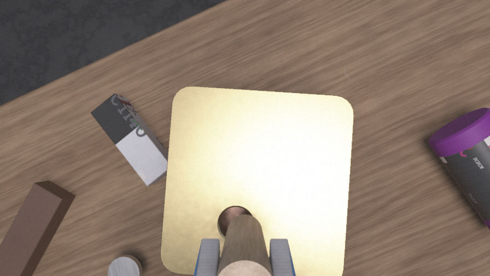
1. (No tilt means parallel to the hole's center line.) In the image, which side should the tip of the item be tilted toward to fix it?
Right

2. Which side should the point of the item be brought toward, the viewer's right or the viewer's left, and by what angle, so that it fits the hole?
The viewer's right, 3°

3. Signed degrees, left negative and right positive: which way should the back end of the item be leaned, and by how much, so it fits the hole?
-3°

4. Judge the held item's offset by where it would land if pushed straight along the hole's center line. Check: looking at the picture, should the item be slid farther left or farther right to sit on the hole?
Farther left

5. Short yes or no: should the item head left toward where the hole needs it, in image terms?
Yes

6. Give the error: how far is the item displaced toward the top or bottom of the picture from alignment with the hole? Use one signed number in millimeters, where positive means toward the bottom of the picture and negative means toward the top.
+2 mm
